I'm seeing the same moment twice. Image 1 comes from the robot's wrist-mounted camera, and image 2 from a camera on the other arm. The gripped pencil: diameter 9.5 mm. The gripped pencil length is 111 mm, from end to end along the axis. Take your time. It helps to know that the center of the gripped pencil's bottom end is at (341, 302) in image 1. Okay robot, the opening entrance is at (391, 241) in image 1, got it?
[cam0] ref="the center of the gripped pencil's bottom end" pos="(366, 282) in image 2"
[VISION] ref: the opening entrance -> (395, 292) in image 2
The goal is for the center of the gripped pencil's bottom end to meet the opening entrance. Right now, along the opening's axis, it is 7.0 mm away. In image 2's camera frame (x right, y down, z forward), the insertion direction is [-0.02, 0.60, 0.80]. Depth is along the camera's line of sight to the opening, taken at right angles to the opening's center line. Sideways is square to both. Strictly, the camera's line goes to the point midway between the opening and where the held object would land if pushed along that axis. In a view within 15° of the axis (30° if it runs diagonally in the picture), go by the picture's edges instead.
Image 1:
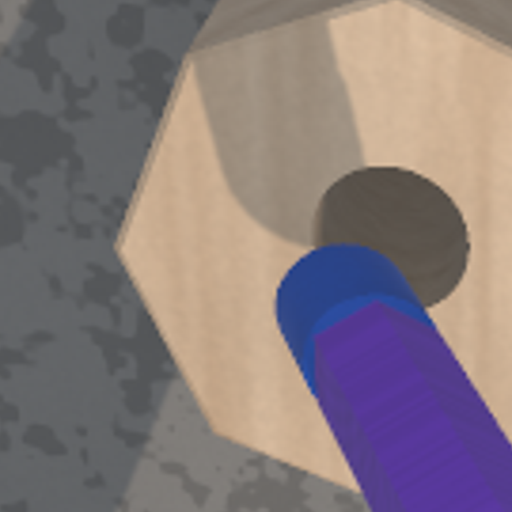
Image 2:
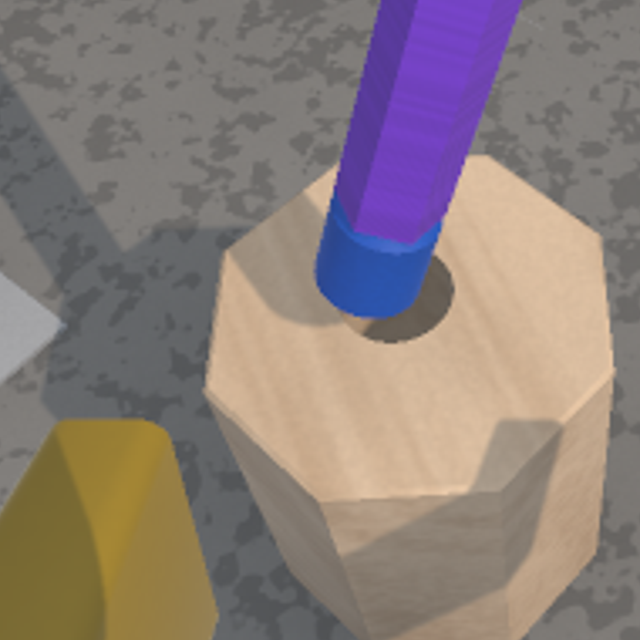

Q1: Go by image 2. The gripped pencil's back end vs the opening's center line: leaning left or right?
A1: Right
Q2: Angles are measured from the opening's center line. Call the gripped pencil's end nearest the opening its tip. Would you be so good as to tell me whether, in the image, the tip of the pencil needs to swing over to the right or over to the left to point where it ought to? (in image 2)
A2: It needs to swing 18° over to the right.
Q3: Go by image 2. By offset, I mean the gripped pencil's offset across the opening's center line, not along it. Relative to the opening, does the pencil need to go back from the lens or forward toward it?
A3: Back from the lens, 3 mm.
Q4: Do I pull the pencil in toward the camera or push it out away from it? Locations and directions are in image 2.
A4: Push it out away from the camera, 3 mm.
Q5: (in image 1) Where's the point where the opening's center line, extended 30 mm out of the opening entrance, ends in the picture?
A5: (353, 403)
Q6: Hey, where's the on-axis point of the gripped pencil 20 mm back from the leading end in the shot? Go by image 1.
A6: (410, 423)
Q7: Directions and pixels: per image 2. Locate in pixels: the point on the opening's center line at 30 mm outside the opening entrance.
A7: (356, 80)
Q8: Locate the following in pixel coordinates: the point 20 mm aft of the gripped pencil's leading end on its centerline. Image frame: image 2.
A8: (413, 126)
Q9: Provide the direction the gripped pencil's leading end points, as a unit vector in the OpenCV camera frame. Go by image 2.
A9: [-0.31, 0.66, 0.69]
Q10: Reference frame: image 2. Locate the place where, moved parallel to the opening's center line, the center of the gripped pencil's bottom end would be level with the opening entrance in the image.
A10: (374, 322)
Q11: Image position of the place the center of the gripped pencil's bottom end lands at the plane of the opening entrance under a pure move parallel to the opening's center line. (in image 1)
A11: (350, 268)
